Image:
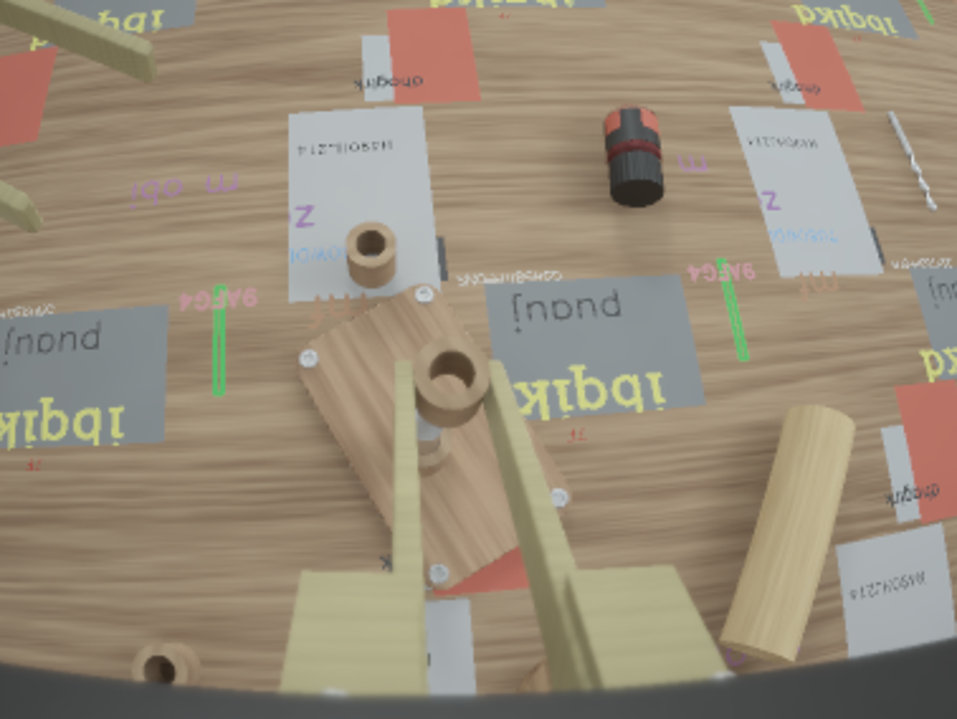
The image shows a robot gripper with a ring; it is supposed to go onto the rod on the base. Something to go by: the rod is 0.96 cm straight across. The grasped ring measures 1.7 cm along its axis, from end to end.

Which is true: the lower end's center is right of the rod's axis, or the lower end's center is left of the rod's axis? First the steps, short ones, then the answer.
Lower end at (447, 394), rod at (425, 423)
Gap along the axis ≈ 22.3 mm
Pushed straight on, it lands at (441, 418)
Its miss has a component of 15.7 px right
Scale that way ≈ 3.78 px/mm
Offset = 15.7 / 3.78 = 4.2 mm
So: Right
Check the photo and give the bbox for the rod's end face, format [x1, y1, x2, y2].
[407, 406, 443, 440]
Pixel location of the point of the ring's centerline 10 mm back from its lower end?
(450, 382)
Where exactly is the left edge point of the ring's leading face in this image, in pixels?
(412, 394)
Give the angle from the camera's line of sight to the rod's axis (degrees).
14
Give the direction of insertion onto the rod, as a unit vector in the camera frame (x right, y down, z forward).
[-0.01, 0.34, 0.94]
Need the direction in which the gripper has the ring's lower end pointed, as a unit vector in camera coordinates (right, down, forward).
[-0.01, 0.34, 0.94]
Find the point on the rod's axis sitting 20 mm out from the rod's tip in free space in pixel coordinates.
(429, 402)
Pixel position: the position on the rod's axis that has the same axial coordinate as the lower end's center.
(429, 400)
